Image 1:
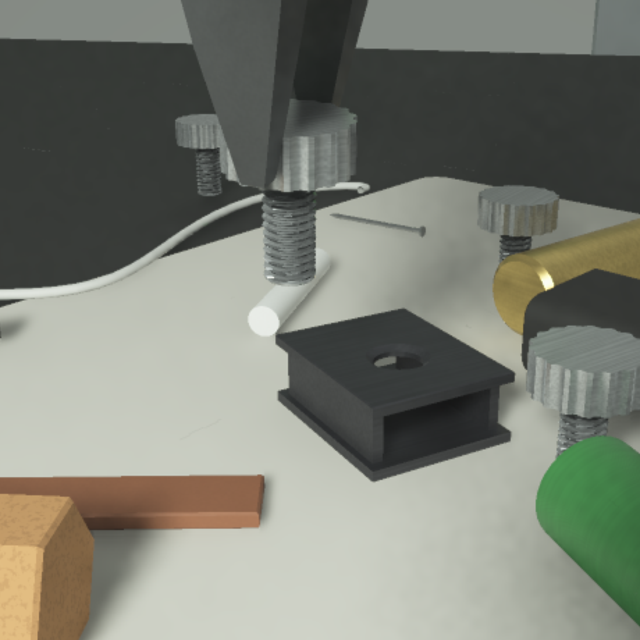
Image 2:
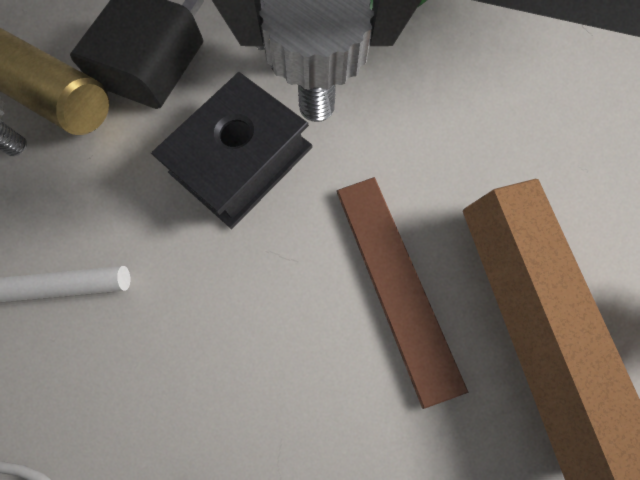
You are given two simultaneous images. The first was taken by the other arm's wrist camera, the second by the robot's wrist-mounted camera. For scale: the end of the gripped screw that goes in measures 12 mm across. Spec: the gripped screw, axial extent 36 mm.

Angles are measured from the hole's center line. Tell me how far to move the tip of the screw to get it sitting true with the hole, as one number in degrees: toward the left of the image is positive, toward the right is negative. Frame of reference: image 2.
-5°

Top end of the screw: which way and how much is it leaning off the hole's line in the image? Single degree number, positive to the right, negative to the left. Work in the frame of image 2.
5°

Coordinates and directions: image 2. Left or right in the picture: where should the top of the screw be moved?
Left

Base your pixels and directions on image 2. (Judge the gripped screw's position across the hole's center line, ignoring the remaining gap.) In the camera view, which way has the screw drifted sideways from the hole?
To the right

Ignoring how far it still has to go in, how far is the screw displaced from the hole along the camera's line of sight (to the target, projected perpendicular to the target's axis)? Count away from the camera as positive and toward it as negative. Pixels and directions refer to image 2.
-26 mm

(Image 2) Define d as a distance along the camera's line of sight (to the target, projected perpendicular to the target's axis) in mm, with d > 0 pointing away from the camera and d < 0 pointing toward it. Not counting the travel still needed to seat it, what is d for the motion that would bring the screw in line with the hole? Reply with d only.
26

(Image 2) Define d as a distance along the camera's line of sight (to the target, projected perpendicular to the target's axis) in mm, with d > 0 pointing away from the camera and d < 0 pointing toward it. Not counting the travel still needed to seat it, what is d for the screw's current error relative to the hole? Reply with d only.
-26
